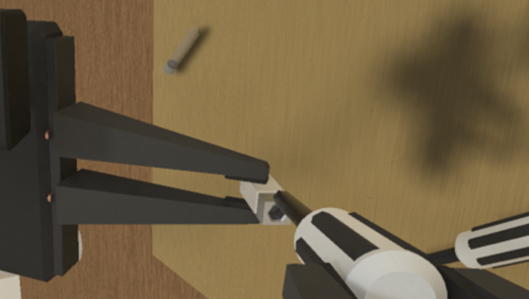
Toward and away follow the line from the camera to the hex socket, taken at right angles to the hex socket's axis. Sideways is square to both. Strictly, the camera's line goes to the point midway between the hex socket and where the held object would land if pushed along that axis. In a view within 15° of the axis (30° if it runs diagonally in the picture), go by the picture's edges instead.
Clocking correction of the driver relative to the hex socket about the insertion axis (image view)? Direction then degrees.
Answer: CCW 7 deg
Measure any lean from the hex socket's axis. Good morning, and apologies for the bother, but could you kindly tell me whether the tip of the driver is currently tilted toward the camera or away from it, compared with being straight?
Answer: Away
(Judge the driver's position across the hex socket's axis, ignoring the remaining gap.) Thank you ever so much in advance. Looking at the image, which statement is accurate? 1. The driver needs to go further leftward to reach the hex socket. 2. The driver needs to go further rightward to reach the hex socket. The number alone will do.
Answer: 1
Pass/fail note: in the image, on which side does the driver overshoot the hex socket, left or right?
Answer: Right
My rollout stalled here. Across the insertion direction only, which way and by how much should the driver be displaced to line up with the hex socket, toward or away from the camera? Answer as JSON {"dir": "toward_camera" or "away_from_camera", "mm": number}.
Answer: {"dir": "away_from_camera", "mm": 5.5}
